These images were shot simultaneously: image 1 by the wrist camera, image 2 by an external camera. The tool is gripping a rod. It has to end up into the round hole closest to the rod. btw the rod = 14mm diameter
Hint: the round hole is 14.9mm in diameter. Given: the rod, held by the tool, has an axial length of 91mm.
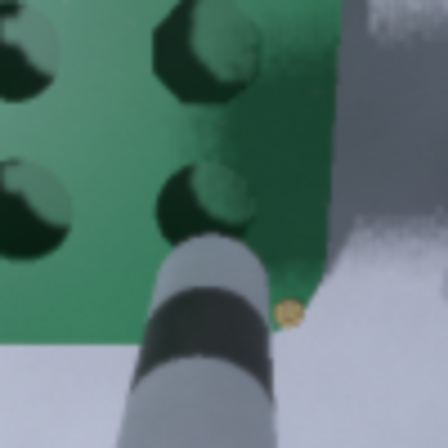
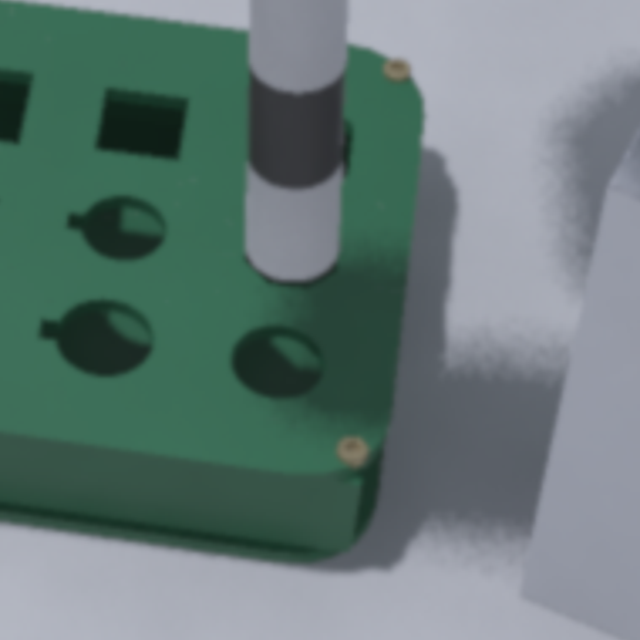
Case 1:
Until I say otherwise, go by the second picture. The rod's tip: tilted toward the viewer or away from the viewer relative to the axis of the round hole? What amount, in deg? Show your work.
Tip at x=292, y=245
30 mm back along its center line: x=295, y=111
If it were straight, that would be at x=308, y=114
The difference has a component of 2.2 px away from the viewer
At about 5.07 px/mm, that's 2.2 / 5.07 = 0.4 mm
Its tail end leans asin(0.4 / 30) = 1° that way, so its tip points toward the viewer
Answer: 1° toward
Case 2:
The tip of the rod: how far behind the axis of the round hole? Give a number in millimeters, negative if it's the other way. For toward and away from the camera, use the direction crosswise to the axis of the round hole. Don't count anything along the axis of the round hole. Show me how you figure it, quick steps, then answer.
The second picture: tip at x=292, y=245, round hole at x=277, y=362
The first picture: tip at x=211, y=290, round hole at x=204, y=211
Let g be the gap along the axis, d the offset away from the second picture's camera, and s the offset to the right in the second picture
s ≈ 0.0 mm
In the second picture it looks 17.9 mm out along the axis: 0.62 g + 0.78 d = 17.9
In the first picture it looks 9.8 mm out along the axis: 0.25 g - 0.96 d + 0.11 s = 9.8
Solving: g = 31.4 mm, d = -2.0 mm
Answer: -2.0
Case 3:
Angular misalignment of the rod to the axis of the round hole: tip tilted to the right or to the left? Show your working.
Tip at x=292, y=245
30 mm back along its center line: x=295, y=111
If it were straight, that would be at x=308, y=114
The difference has a component of 12.9 px to the left
At about 6.88 px/mm, that's 12.9 / 6.88 = 1.9 mm
Its tail end leans asin(1.9 / 30) = 4° that way, so its tip points to the right
Answer: Right
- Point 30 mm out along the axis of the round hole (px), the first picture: x=211, y=272
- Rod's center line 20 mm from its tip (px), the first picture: x=206, y=346
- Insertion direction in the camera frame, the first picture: [0.00, -0.39, 0.92]
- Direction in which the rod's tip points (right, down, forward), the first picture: [0.06, -0.38, 0.92]
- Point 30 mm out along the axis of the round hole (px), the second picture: x=292, y=241
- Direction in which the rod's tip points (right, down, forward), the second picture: [0.07, 0.69, 0.72]
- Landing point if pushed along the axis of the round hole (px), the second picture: x=276, y=371
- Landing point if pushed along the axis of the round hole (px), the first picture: x=204, y=224
